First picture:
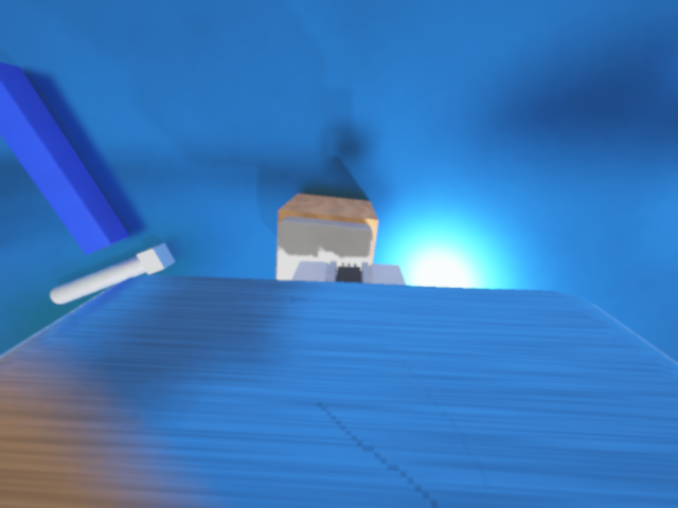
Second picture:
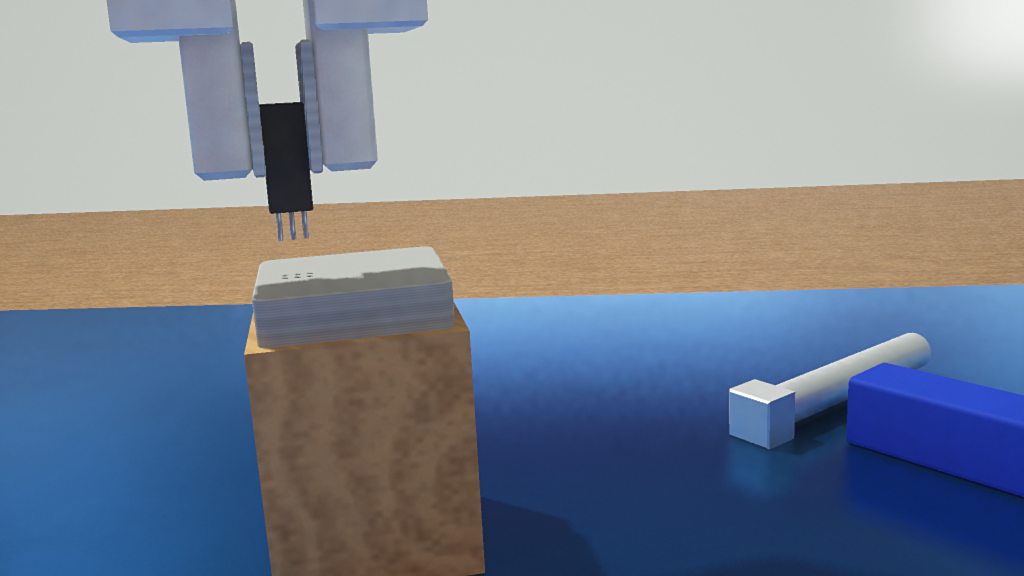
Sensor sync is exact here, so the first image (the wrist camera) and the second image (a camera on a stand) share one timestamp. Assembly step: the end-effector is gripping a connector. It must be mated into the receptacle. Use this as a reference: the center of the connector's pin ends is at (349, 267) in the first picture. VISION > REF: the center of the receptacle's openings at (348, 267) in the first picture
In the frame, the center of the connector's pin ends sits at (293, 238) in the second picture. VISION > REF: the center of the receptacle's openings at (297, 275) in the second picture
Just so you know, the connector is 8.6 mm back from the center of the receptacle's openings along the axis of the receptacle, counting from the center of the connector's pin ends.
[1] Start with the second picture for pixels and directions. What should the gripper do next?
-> Swing the connector's back end 3 degrees to the near side, pivoting on its tip. Twist it 4 degrees clockwise, as seen from its back end. Shift the connector 3.2 mm to the far side. Then slide it straight in.
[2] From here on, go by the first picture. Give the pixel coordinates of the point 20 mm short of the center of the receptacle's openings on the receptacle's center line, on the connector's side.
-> (348, 286)
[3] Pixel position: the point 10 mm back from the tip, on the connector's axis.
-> (348, 278)
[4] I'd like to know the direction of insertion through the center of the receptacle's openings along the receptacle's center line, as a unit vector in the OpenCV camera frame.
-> [0.03, -0.31, 0.95]
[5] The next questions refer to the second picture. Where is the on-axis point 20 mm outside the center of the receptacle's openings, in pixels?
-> (287, 180)
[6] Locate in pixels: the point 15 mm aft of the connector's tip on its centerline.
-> (286, 164)
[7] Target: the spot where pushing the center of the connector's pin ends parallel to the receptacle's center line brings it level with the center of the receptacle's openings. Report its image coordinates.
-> (298, 279)
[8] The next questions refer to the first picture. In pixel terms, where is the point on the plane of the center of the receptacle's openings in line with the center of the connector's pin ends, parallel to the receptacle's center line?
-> (349, 260)
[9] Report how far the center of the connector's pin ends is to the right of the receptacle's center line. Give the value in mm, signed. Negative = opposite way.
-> 0.2
